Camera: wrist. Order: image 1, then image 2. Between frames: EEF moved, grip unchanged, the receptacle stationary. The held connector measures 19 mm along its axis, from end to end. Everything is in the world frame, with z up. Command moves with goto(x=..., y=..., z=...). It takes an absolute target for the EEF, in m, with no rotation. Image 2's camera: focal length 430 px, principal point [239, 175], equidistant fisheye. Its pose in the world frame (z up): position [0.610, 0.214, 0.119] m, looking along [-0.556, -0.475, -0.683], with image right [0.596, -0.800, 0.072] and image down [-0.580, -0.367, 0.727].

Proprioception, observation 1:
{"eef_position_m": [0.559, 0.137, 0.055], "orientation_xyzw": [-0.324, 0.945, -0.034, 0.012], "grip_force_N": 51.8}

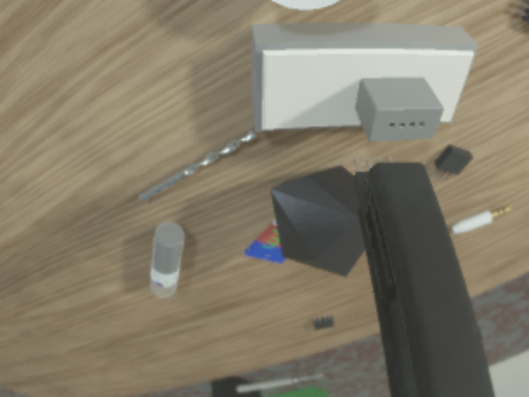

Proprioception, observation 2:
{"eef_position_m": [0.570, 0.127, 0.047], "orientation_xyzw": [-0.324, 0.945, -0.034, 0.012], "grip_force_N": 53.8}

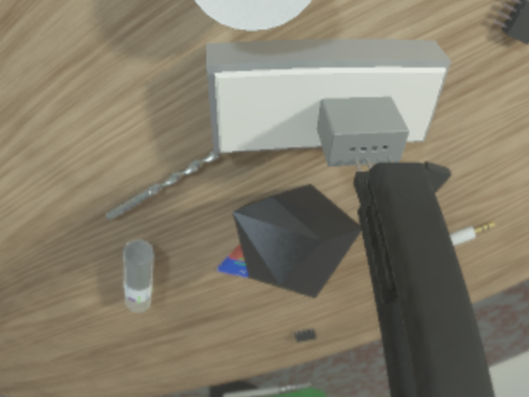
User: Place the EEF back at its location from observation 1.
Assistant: goto(x=0.559, y=0.137, z=0.055)

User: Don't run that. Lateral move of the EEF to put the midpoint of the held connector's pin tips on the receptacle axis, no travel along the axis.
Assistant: goto(x=0.570, y=0.127, z=0.047)
